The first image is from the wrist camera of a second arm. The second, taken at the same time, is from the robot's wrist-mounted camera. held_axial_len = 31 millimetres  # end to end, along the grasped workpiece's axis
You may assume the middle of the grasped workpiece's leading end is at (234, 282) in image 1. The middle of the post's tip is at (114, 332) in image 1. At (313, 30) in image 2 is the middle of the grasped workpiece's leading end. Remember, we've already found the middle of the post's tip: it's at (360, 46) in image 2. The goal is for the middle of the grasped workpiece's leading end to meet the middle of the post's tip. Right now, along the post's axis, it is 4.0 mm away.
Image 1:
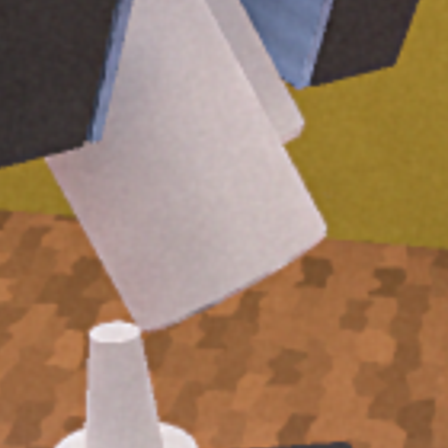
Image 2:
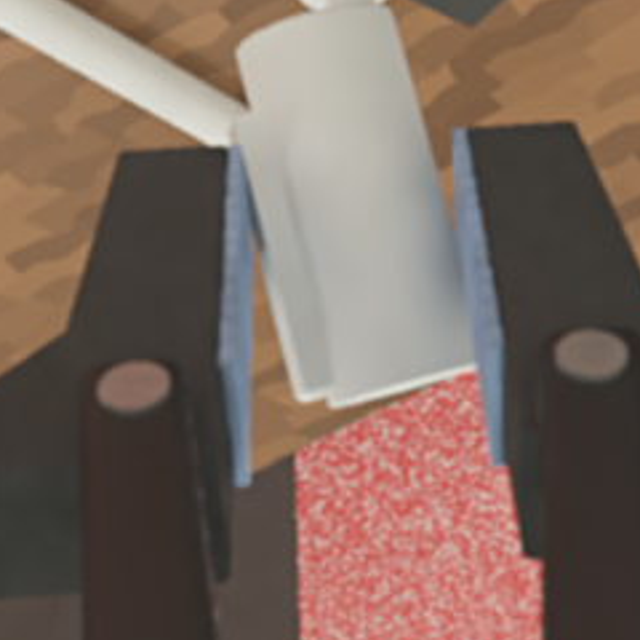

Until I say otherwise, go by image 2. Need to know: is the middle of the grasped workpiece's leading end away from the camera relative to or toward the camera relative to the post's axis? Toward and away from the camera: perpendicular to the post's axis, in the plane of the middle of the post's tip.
Toward
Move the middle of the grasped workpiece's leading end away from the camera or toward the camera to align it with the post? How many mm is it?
7.4 mm away
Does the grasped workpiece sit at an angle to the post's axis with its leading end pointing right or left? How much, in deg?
5 degrees left
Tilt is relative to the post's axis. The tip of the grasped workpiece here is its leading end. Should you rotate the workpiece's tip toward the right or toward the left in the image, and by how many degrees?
Toward the right, 5°
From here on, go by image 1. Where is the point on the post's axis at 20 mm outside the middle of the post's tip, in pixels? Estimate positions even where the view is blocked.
(92, 41)
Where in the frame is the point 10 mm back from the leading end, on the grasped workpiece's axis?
(160, 146)
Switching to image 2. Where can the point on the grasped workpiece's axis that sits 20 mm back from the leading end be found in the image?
(375, 255)
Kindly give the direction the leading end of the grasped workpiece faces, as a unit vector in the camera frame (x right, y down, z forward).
[-0.26, -0.94, 0.21]
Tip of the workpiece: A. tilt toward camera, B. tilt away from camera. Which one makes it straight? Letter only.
B
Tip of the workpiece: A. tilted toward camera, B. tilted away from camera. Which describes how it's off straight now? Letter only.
A
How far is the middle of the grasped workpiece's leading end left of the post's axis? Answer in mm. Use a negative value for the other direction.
3.8
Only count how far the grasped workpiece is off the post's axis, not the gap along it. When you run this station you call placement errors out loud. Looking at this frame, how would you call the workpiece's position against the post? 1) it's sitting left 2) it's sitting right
1
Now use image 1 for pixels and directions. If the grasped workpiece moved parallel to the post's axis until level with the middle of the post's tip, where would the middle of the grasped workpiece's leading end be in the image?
(237, 338)
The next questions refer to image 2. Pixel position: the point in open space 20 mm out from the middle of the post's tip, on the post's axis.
(394, 221)
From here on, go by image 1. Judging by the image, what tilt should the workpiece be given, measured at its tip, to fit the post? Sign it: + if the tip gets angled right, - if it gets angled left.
-25°
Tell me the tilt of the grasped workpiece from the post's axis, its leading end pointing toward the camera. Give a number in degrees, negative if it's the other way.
17
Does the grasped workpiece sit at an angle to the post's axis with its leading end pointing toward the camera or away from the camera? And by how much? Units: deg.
17 degrees toward
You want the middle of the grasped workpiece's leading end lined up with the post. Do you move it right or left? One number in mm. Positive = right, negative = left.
-8.1
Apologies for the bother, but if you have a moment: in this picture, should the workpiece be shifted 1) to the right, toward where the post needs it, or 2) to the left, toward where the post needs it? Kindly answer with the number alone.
2
